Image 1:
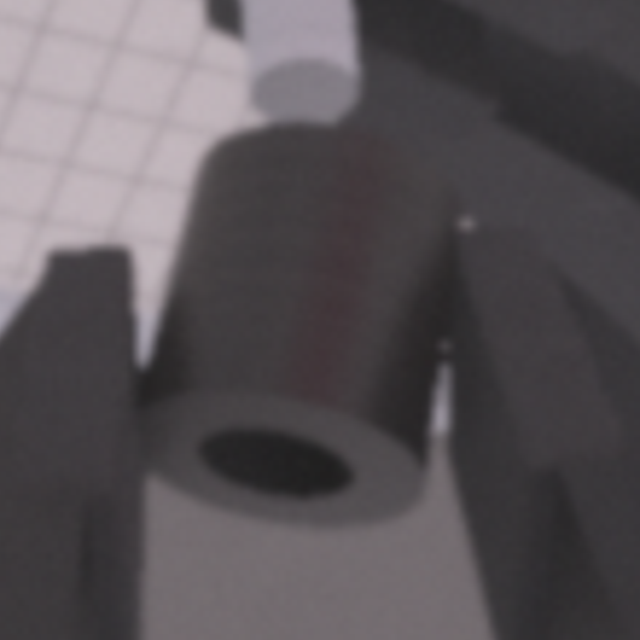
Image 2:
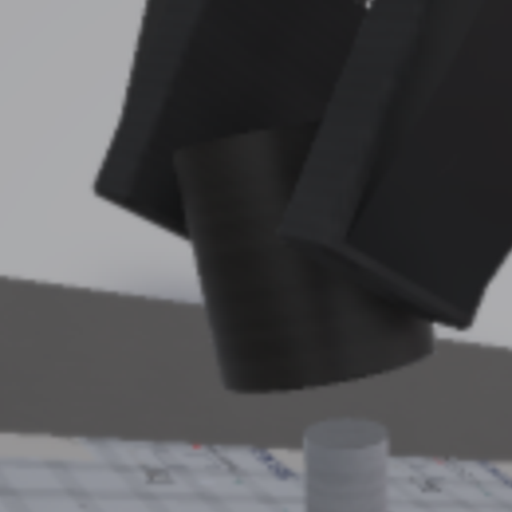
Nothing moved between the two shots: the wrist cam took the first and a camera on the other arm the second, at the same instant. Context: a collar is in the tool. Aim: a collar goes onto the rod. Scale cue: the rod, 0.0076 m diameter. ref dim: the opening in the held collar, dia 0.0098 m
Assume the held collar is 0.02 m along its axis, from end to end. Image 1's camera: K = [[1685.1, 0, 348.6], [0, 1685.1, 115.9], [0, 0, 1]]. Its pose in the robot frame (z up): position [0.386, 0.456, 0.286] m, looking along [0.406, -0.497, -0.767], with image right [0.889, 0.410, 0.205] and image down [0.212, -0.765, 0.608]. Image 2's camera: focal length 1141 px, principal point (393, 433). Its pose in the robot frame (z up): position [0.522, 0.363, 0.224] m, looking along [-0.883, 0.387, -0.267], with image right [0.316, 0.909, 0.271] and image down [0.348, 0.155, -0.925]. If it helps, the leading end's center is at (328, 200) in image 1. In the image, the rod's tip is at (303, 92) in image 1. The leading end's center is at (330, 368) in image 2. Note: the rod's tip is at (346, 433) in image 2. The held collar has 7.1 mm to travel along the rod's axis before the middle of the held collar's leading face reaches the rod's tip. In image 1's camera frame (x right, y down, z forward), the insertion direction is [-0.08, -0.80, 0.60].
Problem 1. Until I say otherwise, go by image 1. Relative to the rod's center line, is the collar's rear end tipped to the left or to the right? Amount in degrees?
13.9° left
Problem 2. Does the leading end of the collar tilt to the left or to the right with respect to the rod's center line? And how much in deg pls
13.9° right
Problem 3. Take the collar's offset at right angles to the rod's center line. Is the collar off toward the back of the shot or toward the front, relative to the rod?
Toward the back
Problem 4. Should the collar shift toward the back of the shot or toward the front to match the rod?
Toward the front
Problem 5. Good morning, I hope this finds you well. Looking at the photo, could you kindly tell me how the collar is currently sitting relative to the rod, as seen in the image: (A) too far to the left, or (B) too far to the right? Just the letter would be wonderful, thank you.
B
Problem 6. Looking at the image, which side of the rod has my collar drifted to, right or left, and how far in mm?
Right, 1.1 mm
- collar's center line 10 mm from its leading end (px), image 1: (303, 328)
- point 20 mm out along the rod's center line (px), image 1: (325, 348)
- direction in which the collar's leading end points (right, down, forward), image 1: [0.16, -0.80, 0.58]
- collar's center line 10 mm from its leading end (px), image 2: (307, 250)
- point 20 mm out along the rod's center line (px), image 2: (343, 209)
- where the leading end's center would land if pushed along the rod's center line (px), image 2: (331, 445)
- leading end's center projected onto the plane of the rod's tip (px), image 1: (321, 116)
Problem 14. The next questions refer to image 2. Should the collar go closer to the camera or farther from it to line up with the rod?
Farther
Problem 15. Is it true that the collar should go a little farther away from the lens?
Yes
